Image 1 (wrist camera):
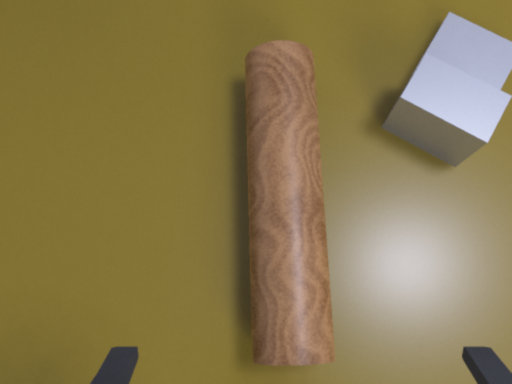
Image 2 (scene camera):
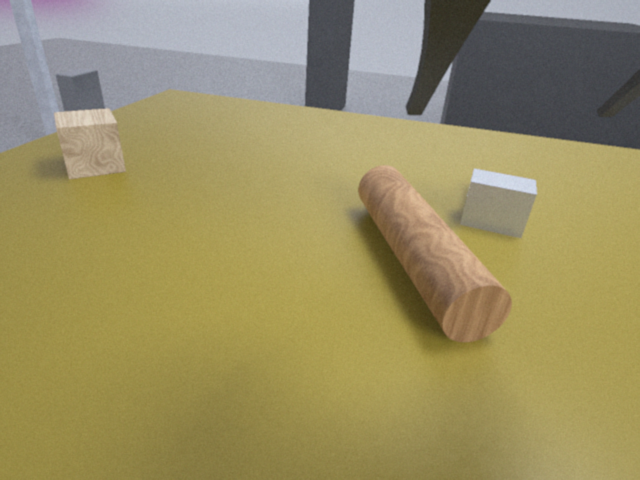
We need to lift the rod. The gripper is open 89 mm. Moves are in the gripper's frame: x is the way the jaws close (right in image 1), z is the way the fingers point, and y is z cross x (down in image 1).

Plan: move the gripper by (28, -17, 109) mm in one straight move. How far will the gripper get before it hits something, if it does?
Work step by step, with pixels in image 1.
Path of the gripper's tip: (299, 351) to (338, 173)
Height above the table: 130 mm to 50 mm
Nothing is in the way.
Answer: All the way

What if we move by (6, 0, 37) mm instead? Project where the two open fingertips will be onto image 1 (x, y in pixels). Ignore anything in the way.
(181, 280) and (435, 280)

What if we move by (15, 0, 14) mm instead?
(198, 320) and (491, 319)

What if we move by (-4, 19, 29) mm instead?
(153, 339) and (407, 339)

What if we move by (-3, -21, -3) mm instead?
(116, 290) and (469, 289)

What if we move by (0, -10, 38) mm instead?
(163, 254) and (420, 253)
